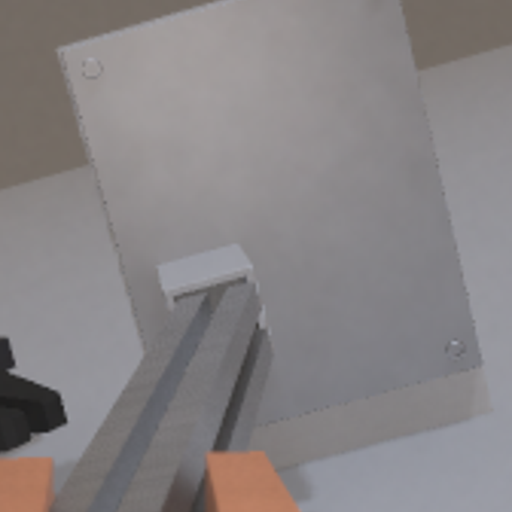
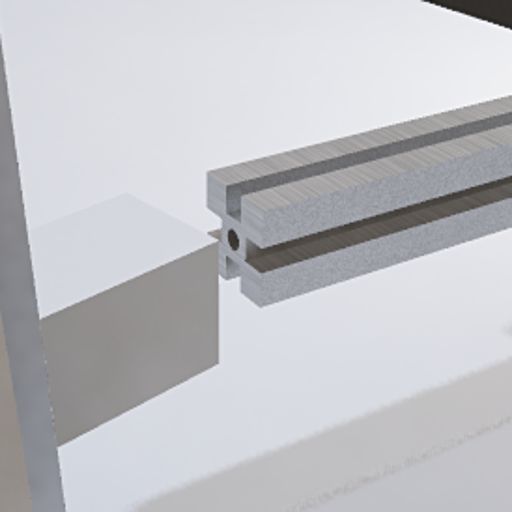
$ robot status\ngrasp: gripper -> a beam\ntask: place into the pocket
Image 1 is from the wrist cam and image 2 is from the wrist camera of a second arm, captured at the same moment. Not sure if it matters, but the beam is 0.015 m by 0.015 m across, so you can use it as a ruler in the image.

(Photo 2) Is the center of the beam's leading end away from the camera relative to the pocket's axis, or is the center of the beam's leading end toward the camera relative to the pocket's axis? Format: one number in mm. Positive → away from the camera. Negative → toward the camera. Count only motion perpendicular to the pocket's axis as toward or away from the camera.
0
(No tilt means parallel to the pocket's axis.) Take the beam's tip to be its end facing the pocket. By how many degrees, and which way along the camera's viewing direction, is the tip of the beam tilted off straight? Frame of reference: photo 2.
9° away from the camera
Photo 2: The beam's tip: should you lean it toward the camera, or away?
toward
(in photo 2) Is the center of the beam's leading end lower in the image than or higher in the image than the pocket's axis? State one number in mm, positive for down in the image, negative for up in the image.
-2
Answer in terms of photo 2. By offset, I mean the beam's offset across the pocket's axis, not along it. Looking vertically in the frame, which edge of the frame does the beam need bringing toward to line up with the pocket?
The bottom edge
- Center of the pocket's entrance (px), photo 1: [219, 321]
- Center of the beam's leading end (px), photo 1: [226, 326]
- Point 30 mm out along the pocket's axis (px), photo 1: [231, 353]
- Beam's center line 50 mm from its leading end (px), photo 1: [192, 405]
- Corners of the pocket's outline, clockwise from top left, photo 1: [172, 296], [246, 275], [265, 347], [192, 367]
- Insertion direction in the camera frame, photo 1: [0.01, -0.22, 0.97]
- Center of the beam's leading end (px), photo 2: [233, 240]
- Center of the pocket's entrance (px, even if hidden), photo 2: [175, 278]
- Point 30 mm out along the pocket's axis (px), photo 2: [320, 212]
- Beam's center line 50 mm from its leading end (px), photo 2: [488, 167]
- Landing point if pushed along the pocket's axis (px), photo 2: [170, 267]
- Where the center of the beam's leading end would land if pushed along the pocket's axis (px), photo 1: [221, 314]
